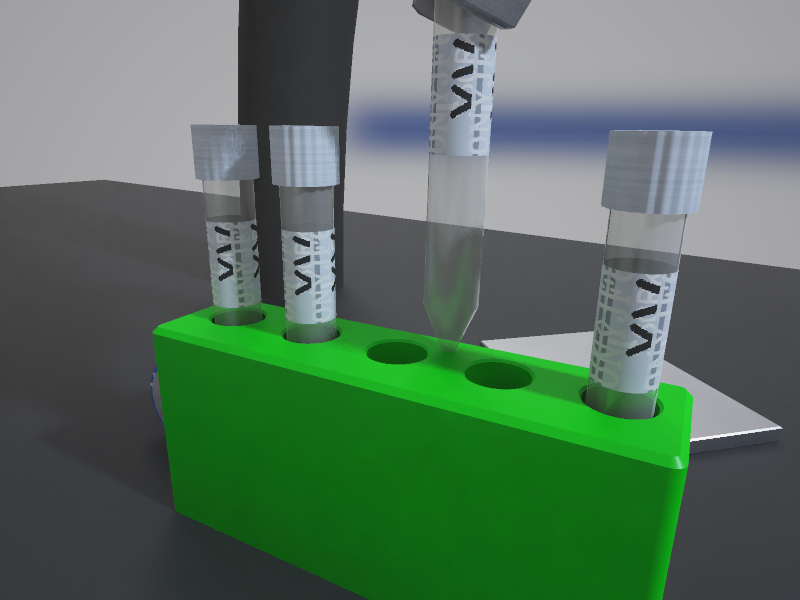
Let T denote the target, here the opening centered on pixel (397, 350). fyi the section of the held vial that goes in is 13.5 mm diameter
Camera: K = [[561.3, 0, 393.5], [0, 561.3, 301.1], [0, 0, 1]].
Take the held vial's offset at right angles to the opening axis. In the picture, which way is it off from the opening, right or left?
right
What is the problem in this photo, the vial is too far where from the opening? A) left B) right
B
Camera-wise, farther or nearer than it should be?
Farther
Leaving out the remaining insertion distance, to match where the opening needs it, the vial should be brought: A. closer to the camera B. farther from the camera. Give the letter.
A
